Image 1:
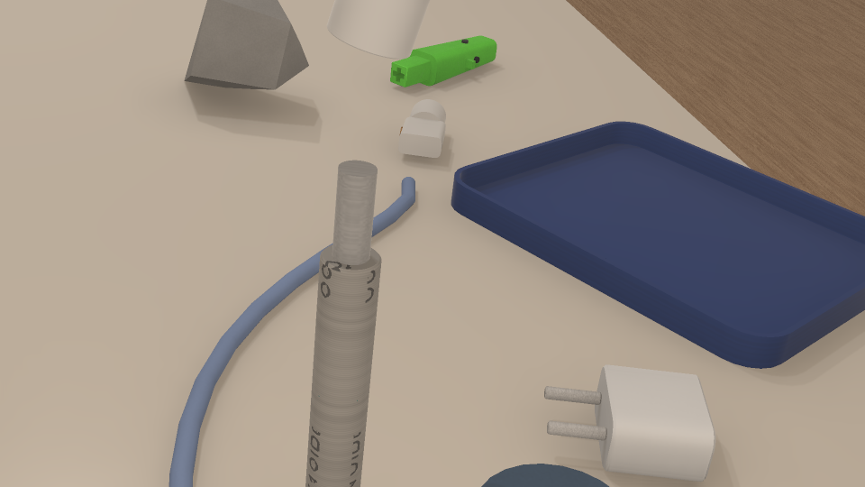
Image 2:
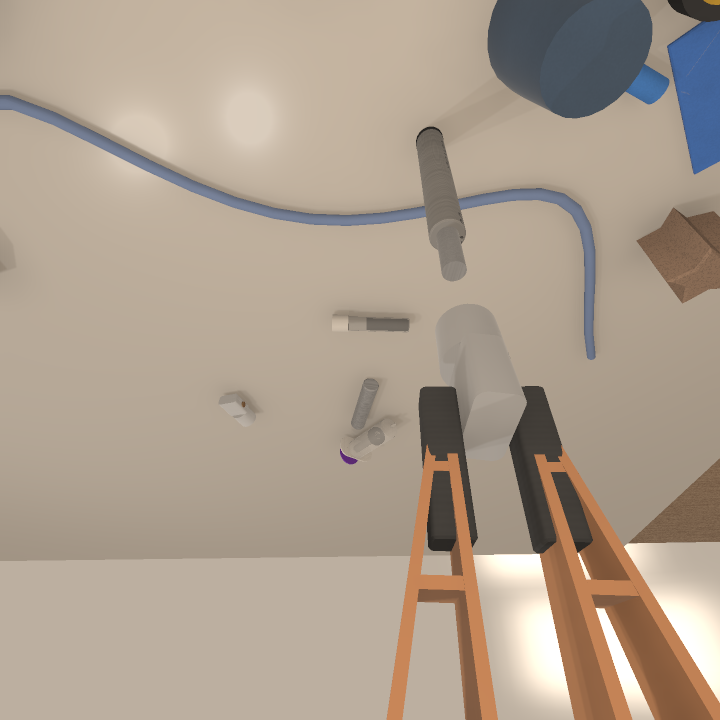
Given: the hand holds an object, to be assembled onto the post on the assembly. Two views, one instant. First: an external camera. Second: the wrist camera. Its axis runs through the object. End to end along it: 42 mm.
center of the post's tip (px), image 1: (357, 168)
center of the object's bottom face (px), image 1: (368, 41)
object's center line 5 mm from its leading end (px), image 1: (375, 19)
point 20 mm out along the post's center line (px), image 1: (364, 84)
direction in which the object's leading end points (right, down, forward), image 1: [-0.34, 0.85, 0.40]
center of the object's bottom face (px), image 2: (465, 330)
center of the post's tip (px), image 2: (454, 271)
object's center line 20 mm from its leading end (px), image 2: (475, 368)
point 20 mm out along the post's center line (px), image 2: (461, 309)
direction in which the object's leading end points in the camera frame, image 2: [0.09, -0.59, 0.80]
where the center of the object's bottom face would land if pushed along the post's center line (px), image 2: (454, 271)
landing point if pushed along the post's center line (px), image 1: (358, 168)
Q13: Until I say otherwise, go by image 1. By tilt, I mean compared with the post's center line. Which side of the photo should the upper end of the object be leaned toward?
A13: The left.
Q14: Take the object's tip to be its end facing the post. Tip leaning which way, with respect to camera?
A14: Toward the camera.
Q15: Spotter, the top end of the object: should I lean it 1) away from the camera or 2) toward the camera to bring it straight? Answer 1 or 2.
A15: 2
